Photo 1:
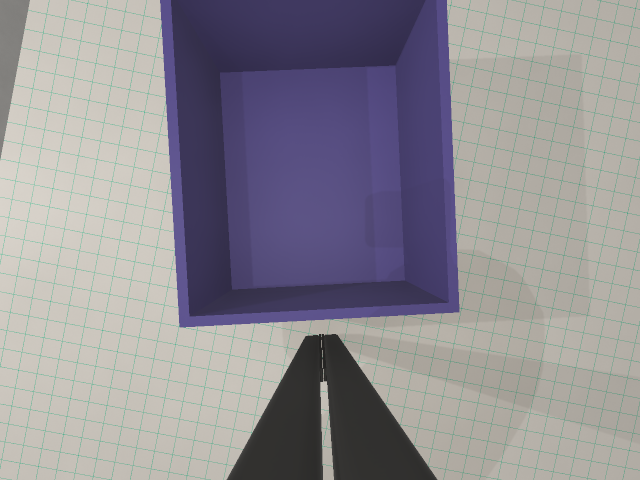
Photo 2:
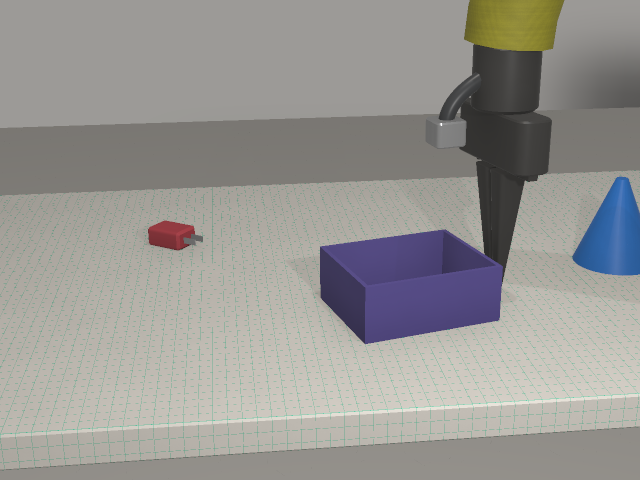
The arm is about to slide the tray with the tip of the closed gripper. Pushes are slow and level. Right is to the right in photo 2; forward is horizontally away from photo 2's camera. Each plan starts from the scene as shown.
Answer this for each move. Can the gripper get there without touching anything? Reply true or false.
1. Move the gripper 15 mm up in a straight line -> true
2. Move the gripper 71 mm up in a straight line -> true
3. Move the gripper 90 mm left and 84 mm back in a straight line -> false
